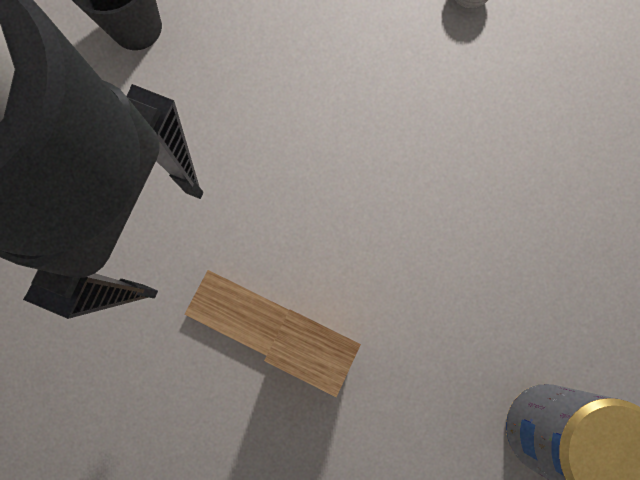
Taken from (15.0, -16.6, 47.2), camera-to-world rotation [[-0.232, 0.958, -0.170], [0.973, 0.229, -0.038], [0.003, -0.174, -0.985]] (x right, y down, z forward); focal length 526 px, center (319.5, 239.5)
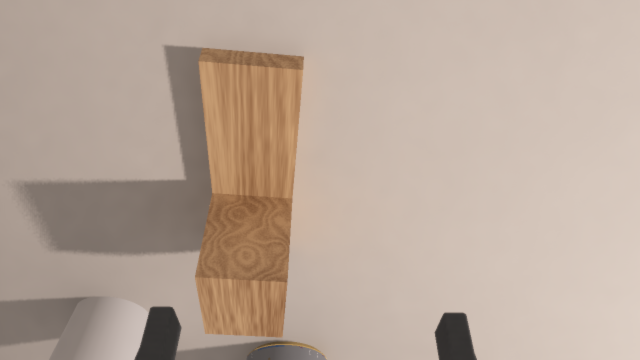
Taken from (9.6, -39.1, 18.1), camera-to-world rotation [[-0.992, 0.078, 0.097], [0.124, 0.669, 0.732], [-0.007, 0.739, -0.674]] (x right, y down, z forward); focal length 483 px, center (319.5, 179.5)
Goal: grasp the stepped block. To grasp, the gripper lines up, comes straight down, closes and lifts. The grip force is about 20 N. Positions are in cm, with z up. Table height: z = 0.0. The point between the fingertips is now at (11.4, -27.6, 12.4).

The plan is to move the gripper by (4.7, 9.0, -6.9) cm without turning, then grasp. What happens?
It's held firmly, and lifts cleanly.

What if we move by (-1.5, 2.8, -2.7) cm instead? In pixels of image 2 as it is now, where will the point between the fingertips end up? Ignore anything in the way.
(367, 279)

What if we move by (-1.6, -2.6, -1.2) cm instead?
(363, 216)
